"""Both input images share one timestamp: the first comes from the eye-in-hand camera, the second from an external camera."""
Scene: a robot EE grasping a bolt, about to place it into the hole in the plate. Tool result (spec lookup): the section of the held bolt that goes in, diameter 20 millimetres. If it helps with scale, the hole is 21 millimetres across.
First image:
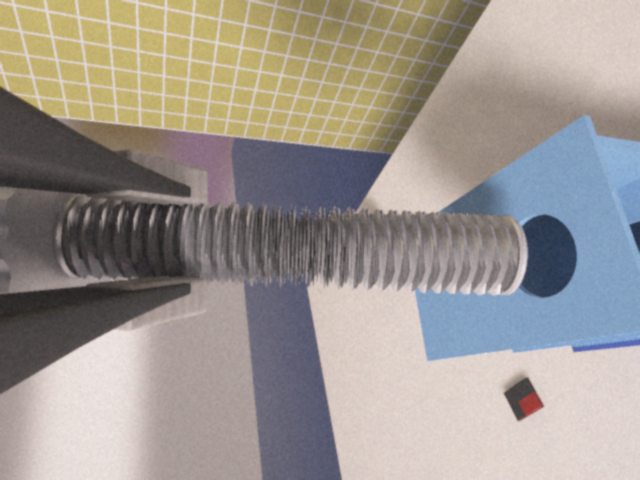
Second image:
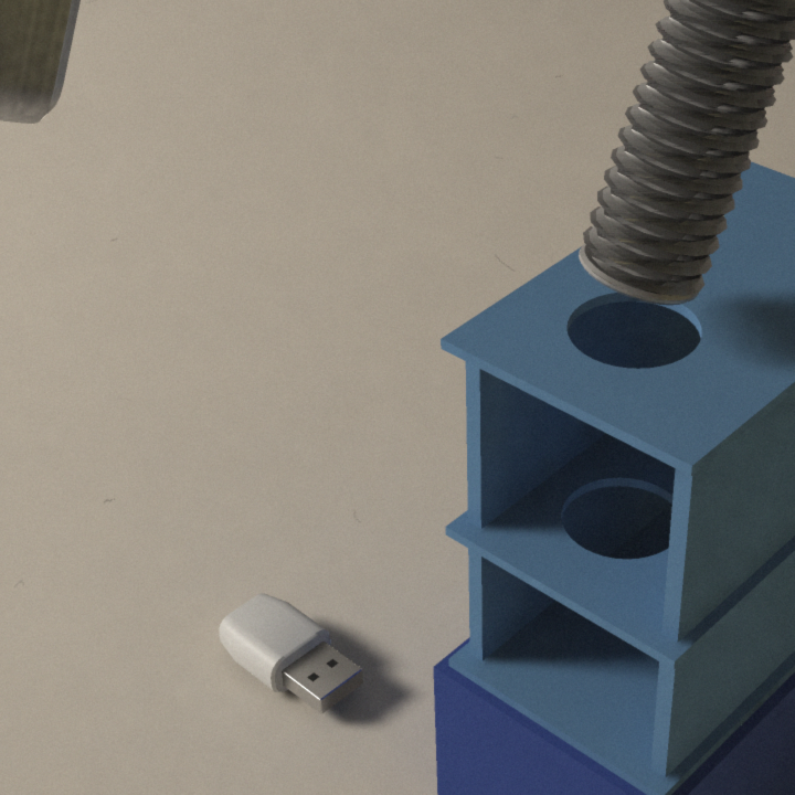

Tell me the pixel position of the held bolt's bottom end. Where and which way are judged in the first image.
(507, 255)
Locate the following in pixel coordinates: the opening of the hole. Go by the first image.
(538, 255)
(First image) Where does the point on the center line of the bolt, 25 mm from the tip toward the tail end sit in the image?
(405, 250)
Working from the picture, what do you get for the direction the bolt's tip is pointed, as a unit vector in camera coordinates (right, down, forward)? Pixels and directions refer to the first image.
[1.00, 0.04, 0.05]
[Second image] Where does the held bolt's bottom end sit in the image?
(637, 275)
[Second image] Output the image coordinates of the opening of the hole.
(634, 328)
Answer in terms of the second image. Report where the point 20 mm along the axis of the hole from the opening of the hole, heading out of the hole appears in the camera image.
(640, 218)
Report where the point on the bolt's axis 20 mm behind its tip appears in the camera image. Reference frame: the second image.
(681, 156)
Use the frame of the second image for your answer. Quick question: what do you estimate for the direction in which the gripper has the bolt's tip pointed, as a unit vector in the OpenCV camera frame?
[-0.25, 0.84, 0.49]
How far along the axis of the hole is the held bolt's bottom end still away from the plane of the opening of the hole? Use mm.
9.9 mm
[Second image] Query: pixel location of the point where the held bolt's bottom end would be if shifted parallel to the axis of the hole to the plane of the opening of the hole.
(634, 328)
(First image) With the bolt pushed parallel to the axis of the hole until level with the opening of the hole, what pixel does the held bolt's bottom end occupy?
(537, 255)
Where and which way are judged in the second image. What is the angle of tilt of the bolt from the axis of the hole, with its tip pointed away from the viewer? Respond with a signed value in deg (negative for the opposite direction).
-10
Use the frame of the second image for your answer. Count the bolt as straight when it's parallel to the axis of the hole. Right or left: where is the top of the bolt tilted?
right
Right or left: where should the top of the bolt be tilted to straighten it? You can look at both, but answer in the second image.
left
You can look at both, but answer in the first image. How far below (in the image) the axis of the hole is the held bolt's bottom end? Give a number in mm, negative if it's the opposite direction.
0.0
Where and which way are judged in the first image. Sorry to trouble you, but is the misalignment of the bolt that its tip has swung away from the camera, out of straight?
No
